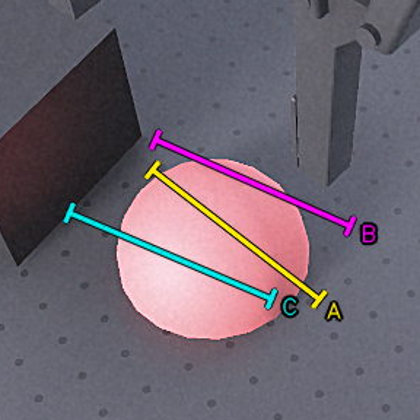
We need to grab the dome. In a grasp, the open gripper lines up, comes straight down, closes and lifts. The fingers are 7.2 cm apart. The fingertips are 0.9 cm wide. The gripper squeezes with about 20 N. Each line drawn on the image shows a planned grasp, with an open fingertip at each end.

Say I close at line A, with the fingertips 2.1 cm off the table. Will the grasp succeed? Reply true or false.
false
